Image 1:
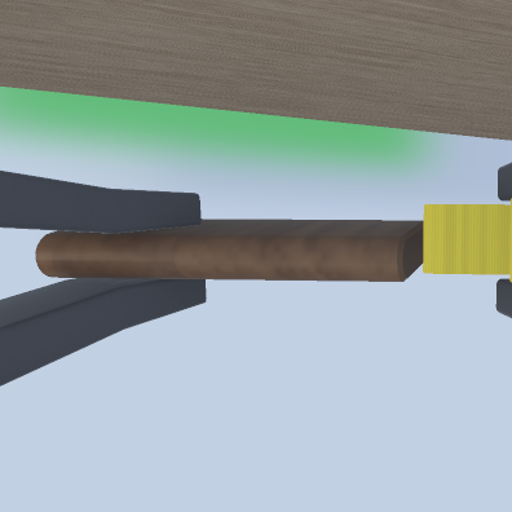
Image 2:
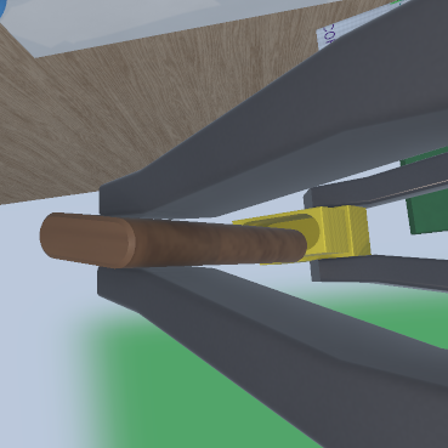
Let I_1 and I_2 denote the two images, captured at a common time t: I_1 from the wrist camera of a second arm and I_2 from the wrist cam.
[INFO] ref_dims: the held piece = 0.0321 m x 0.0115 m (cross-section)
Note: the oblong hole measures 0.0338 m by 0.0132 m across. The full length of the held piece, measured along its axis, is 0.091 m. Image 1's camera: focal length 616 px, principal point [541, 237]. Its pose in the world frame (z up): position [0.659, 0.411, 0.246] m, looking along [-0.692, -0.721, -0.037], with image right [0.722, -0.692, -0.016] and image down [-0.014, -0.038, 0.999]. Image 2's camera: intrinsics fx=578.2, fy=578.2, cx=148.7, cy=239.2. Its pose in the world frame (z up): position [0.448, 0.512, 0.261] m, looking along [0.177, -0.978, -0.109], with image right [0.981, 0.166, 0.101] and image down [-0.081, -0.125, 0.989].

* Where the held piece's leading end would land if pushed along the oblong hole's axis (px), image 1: [442, 249]
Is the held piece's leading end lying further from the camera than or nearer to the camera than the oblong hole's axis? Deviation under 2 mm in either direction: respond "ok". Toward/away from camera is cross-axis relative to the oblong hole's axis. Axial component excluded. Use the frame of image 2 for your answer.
ok
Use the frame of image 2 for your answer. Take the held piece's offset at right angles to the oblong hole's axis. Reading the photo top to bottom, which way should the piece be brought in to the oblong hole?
Toward the top
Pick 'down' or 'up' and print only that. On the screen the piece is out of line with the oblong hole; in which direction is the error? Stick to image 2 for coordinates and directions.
down
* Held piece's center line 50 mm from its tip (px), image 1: [231, 247]
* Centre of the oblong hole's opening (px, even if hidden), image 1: [442, 239]
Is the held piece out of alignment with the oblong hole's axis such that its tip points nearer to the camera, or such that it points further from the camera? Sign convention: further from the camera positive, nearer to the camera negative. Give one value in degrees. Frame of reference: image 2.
2
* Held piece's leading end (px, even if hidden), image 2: [265, 243]
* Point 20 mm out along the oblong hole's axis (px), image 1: [366, 238]
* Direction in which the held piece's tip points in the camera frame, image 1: [1.00, 0.01, -0.05]
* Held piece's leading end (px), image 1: [418, 249]
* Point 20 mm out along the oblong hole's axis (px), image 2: [246, 234]
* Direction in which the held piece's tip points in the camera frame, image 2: [0.63, 0.02, 0.77]
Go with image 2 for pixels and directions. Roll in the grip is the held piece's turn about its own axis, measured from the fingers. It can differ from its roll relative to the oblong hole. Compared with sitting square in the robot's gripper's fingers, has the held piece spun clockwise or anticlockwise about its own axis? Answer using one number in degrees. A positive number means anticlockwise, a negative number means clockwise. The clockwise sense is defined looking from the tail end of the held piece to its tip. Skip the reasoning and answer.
-4
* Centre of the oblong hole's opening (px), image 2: [275, 235]
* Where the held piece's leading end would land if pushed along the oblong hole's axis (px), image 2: [274, 243]
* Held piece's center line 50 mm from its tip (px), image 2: [183, 241]
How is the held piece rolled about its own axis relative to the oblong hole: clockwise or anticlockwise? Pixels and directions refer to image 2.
Clockwise
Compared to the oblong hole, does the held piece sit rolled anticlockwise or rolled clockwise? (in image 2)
Clockwise
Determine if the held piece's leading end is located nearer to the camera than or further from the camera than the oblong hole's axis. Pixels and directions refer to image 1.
Further
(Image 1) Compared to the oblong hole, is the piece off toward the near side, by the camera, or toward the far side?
Toward the far side, 0.8 mm.
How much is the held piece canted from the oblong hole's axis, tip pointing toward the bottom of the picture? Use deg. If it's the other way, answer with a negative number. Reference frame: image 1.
0
